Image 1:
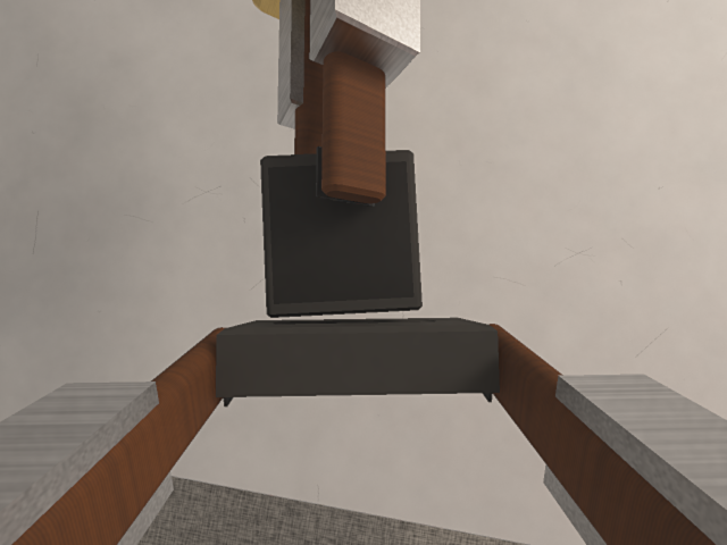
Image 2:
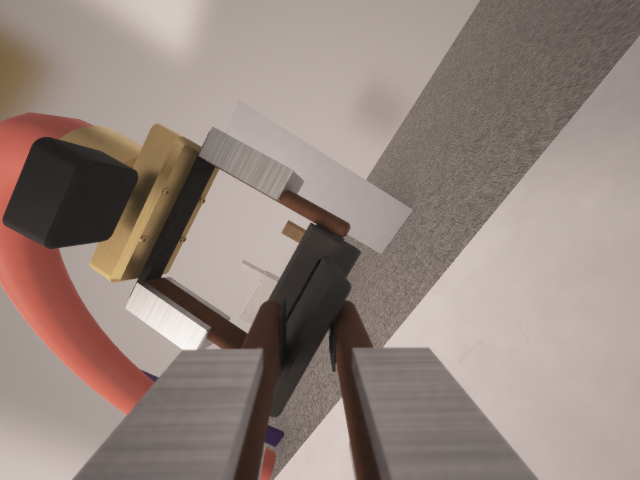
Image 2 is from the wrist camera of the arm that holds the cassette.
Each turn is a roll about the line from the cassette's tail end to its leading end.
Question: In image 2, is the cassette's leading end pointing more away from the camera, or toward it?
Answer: Away
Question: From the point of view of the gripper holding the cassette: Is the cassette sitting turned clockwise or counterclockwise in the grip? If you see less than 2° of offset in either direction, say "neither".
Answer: Clockwise
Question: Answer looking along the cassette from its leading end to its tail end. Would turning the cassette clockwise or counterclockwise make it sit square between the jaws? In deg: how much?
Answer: Clockwise, 28°
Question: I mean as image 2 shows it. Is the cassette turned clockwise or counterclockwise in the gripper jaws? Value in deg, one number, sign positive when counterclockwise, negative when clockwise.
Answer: -28
